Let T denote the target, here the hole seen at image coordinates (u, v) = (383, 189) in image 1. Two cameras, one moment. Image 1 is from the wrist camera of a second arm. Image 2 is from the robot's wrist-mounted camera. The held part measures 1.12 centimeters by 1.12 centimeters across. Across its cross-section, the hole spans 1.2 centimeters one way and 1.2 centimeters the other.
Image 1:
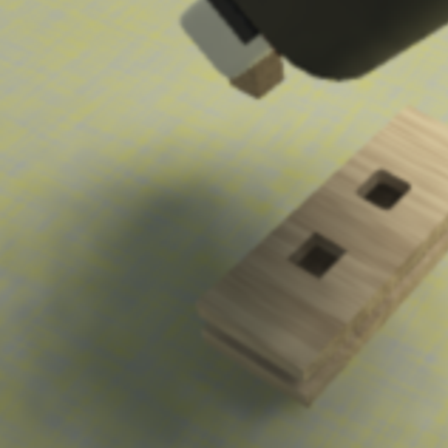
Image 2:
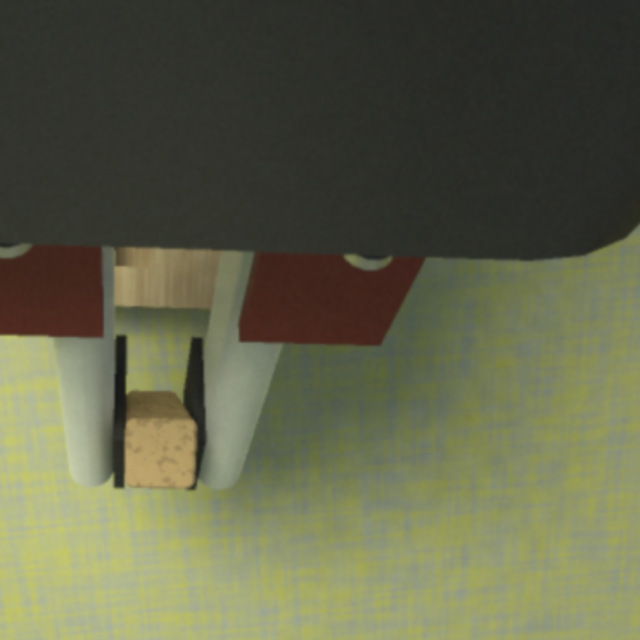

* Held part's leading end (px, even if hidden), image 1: (257, 81)
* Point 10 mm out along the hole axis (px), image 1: (382, 165)
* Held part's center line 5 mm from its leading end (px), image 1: (255, 68)
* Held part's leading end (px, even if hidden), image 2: (151, 416)
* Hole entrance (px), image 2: (129, 240)
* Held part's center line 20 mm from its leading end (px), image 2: (154, 429)
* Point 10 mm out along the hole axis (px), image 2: (130, 235)
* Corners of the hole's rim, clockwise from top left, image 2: (104, 211), (155, 213), (154, 267), (104, 266)
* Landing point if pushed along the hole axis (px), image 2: (148, 403)
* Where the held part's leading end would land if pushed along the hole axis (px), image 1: (265, 142)
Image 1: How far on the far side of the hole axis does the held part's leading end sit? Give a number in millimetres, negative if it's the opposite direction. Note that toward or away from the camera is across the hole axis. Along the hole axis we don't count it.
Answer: 22.6
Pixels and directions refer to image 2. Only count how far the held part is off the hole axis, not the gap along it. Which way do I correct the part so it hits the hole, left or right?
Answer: left
